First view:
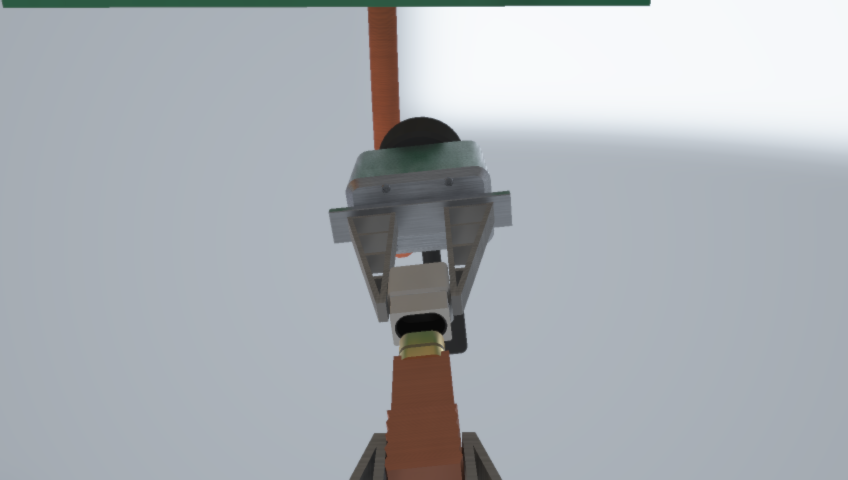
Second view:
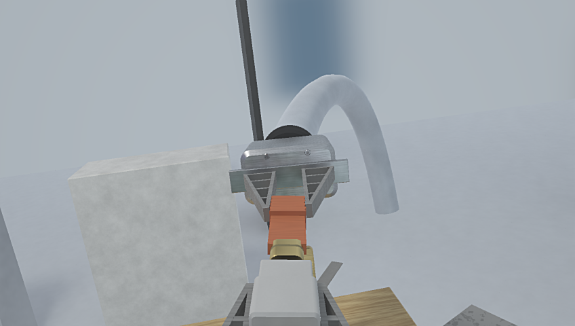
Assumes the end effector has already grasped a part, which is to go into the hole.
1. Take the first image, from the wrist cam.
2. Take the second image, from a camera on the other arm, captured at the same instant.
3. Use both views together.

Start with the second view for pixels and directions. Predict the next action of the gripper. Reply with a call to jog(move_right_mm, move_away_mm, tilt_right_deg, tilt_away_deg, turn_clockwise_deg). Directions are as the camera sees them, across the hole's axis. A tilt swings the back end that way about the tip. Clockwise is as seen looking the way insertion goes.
jog(-0.1, -0.2, 0, 0, 0)

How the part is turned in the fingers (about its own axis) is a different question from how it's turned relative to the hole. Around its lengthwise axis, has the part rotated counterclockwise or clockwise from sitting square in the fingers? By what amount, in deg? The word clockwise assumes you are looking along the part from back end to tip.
Counterclockwise, 6°

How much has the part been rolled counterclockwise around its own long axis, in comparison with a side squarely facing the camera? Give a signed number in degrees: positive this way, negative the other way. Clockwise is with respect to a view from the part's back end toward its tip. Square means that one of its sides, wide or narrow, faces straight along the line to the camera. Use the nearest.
-2
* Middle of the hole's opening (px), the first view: (421, 327)
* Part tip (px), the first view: (421, 340)
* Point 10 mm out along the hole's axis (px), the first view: (421, 341)
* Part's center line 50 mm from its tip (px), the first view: (424, 434)
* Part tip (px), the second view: (286, 262)
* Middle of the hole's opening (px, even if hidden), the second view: (286, 274)
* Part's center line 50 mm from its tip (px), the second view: (287, 217)
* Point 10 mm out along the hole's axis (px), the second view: (286, 262)
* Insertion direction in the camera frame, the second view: [-0.01, 0.31, -0.95]
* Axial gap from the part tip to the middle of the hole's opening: 9.8 mm
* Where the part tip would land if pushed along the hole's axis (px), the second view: (286, 274)
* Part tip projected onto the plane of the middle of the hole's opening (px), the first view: (421, 326)
